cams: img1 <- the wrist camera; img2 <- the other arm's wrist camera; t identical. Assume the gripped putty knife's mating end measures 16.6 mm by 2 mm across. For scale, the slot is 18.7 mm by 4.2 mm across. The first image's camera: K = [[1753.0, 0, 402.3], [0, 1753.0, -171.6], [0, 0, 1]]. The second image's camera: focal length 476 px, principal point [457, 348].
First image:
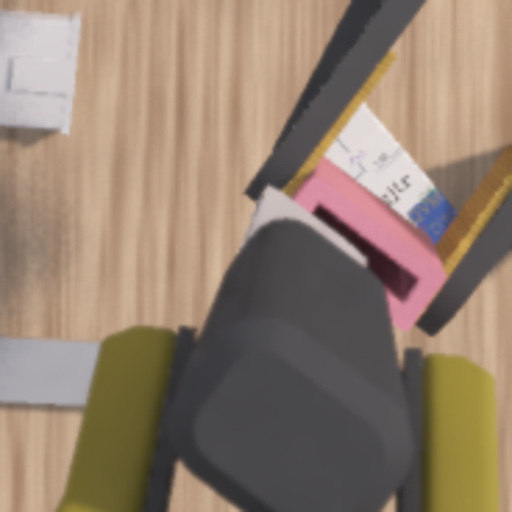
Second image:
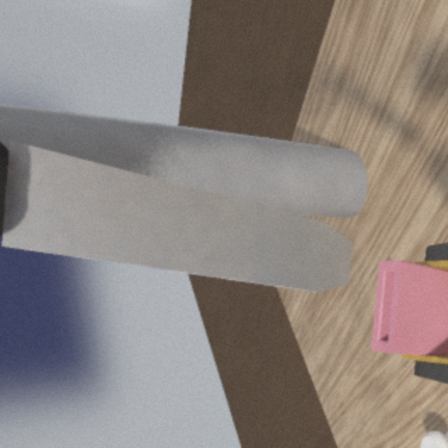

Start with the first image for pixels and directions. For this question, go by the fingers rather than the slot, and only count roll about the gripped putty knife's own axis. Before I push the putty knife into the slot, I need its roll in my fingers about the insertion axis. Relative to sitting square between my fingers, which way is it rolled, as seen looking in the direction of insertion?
Clockwise
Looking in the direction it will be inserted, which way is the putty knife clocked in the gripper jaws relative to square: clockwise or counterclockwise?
Clockwise
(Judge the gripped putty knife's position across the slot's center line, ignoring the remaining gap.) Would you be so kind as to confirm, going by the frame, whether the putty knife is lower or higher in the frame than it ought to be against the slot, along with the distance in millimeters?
Higher, 6 mm
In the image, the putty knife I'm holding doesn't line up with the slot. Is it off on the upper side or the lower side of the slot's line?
upper
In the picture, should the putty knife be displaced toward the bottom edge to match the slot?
Yes
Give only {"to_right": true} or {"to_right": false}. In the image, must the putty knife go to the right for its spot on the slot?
{"to_right": true}
